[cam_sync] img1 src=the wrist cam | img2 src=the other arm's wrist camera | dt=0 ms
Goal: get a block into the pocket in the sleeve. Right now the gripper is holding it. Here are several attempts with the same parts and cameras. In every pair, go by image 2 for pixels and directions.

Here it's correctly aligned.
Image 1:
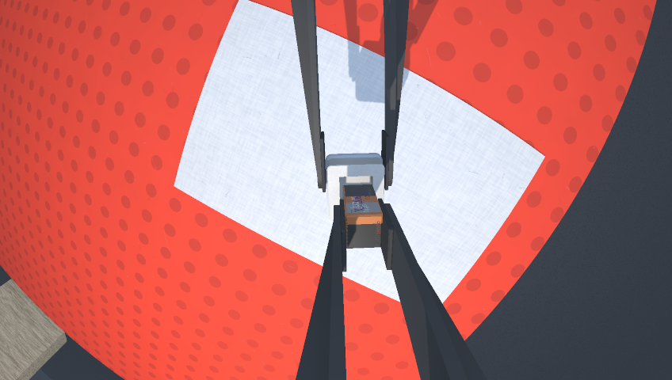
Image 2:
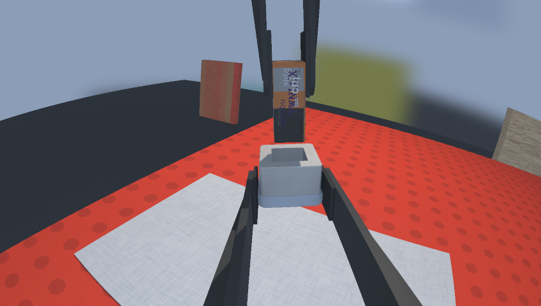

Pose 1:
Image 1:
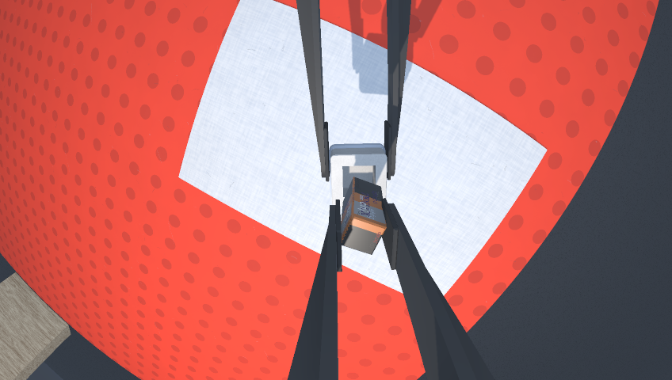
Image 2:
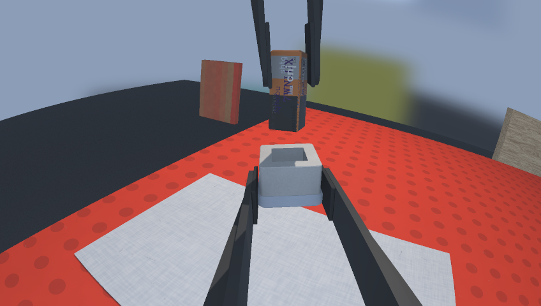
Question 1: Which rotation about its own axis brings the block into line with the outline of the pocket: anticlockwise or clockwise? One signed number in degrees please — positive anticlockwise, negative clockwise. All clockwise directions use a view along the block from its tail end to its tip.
21
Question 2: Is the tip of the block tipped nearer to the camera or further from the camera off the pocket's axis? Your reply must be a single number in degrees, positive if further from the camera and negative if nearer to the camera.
-6
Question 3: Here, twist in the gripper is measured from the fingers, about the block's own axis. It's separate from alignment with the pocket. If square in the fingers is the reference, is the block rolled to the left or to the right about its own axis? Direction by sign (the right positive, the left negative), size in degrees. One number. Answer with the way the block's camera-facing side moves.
-21
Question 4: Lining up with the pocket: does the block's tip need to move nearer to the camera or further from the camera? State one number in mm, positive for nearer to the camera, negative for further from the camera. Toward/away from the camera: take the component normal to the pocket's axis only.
1.7

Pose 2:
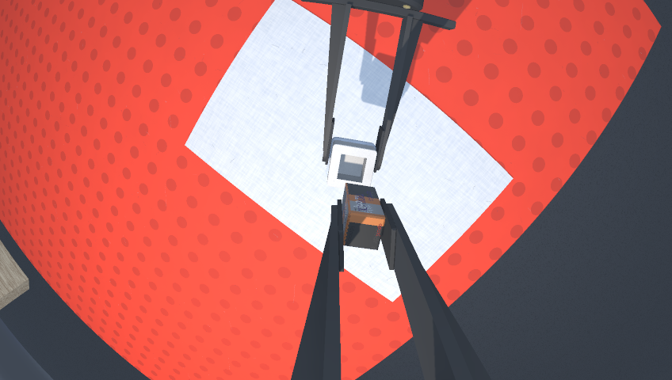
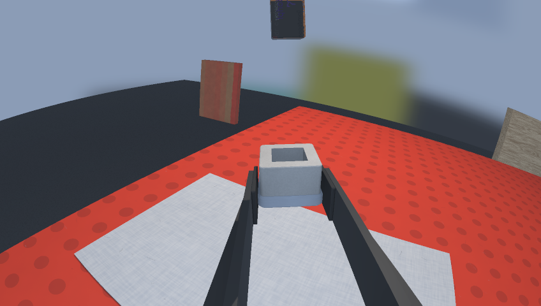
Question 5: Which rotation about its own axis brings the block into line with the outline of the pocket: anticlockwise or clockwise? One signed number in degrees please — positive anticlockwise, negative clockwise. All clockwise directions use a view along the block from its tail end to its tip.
0
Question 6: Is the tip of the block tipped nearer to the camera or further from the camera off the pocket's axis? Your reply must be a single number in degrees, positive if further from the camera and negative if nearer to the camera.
0
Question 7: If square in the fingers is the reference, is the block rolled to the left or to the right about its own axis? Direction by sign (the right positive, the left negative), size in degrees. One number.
-11
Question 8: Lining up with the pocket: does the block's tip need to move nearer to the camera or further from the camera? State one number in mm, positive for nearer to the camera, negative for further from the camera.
0.0
